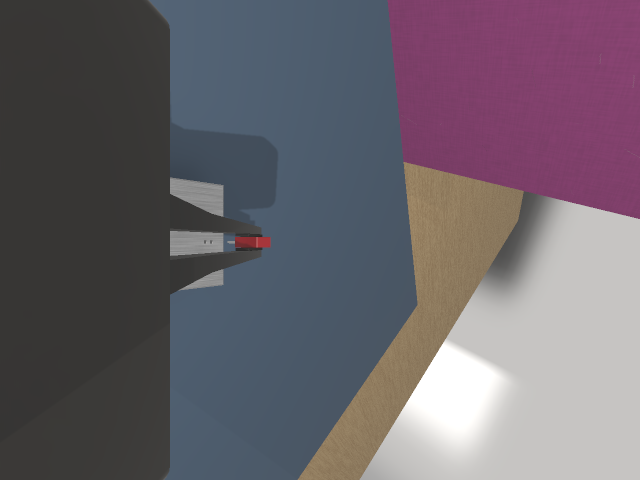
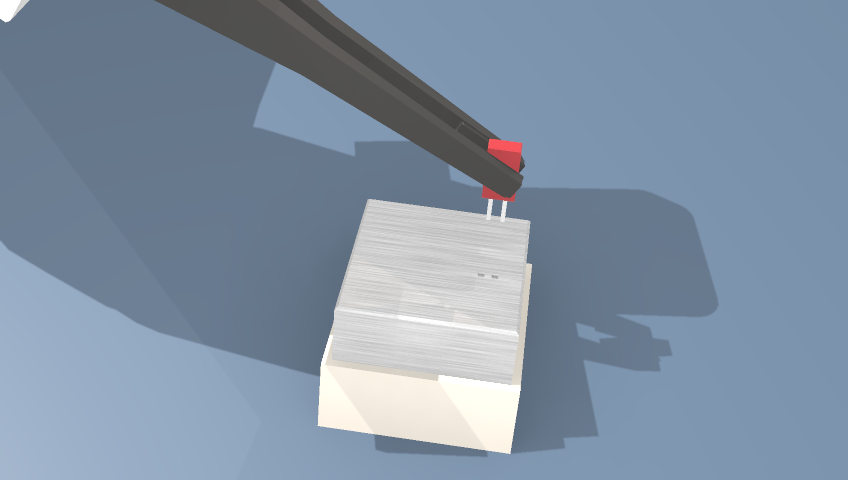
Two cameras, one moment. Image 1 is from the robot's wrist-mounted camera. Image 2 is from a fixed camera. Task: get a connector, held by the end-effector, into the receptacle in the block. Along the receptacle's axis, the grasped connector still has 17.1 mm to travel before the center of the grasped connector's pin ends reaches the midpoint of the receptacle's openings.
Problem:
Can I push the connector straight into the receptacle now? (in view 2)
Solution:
Yes. It's lined up and straight, so guide it straight in.
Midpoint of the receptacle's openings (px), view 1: (208, 241)
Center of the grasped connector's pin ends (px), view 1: (231, 242)
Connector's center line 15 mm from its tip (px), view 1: (253, 242)
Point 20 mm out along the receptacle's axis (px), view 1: (235, 242)
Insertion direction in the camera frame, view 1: [-0.79, 0.00, 0.61]
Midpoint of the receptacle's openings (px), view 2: (488, 275)
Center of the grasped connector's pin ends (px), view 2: (495, 219)
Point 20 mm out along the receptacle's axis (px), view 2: (496, 210)
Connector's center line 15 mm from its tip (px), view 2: (502, 167)
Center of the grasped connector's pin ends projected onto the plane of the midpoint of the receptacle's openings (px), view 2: (487, 275)
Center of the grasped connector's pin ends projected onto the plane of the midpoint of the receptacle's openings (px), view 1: (208, 241)
